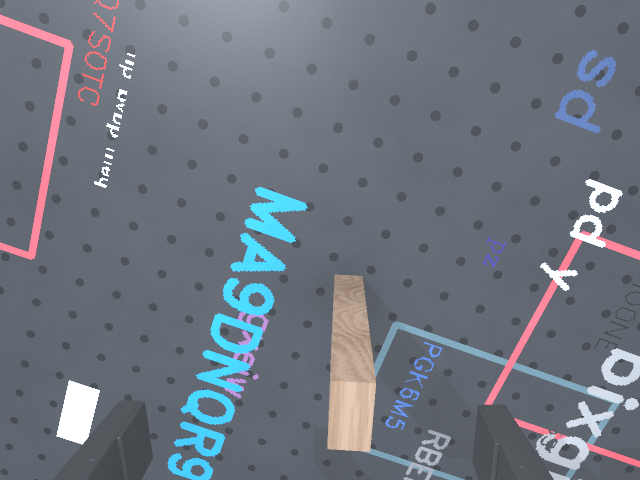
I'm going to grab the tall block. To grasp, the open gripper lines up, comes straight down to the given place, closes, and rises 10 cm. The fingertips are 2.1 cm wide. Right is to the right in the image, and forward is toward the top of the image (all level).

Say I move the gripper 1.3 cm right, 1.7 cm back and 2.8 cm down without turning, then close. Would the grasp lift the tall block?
No
